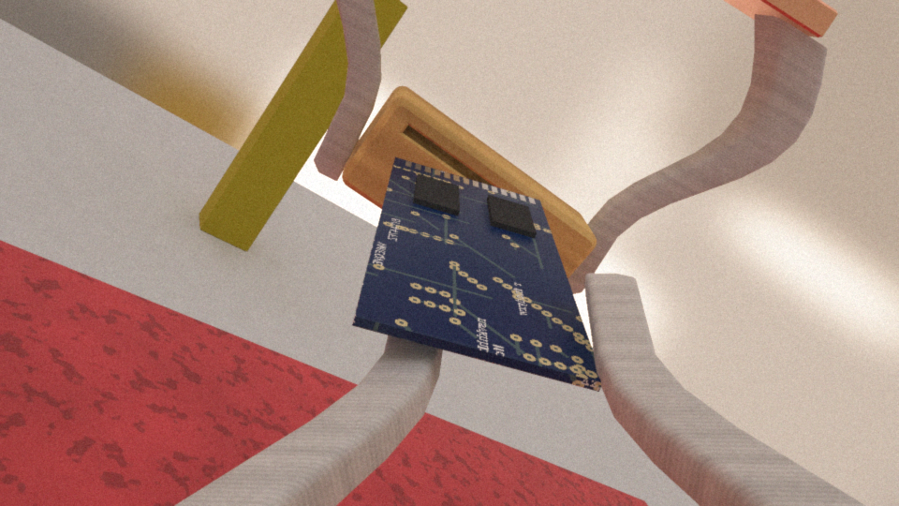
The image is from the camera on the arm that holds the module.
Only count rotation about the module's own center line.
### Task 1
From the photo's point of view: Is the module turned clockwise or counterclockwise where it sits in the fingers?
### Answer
clockwise
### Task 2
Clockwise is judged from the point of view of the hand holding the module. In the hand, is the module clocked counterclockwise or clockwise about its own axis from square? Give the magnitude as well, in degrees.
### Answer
20° clockwise
